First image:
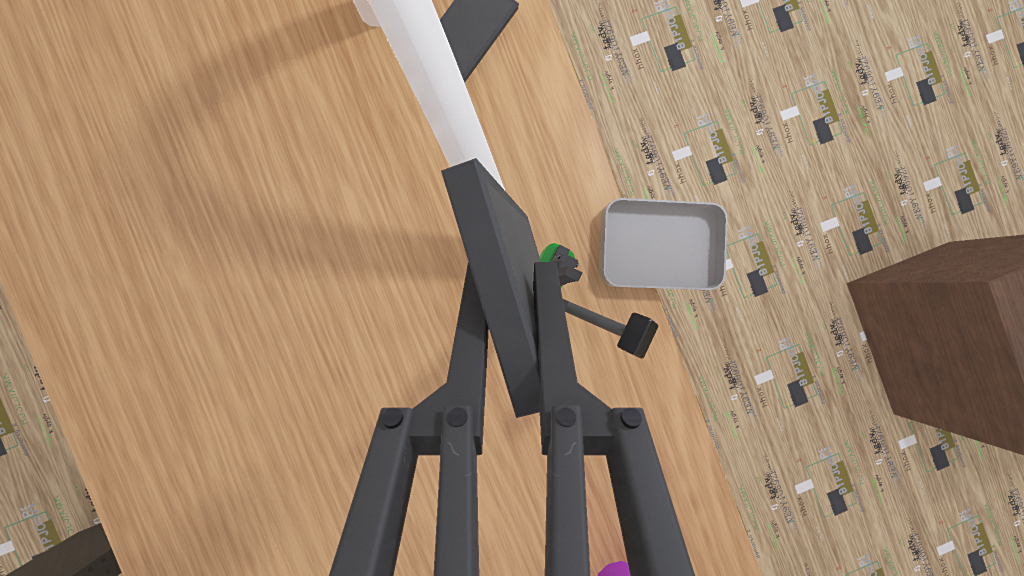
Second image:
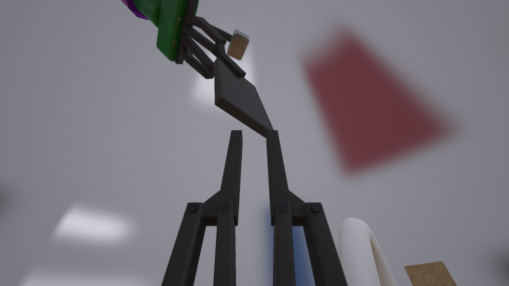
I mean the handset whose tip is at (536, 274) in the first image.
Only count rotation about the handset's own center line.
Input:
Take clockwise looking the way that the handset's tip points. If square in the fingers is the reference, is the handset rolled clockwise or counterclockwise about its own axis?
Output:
counterclockwise
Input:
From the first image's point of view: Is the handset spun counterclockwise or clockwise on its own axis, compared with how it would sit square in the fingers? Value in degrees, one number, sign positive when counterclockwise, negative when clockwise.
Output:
17
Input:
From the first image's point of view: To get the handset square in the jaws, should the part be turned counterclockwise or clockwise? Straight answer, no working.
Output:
clockwise
